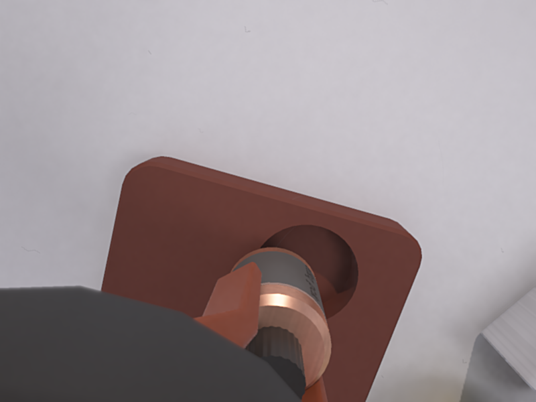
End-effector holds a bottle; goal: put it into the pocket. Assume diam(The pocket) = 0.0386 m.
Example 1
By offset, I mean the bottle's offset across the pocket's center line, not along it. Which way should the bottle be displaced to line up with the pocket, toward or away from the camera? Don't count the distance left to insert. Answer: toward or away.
toward
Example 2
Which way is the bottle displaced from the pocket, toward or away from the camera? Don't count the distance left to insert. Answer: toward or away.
away
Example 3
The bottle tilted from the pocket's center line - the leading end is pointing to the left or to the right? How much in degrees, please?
0.0°
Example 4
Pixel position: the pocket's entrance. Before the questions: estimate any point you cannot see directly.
(304,275)
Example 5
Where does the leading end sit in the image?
(271,287)
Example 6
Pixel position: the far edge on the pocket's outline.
(308,323)
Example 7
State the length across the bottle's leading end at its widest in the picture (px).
77
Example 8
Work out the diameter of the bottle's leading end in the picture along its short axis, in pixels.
71
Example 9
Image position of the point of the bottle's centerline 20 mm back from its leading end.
(271,317)
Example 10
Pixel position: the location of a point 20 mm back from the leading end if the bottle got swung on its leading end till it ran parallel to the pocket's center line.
(271,317)
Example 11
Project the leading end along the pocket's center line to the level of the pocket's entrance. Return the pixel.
(271,281)
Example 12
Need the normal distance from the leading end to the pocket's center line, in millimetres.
12.0
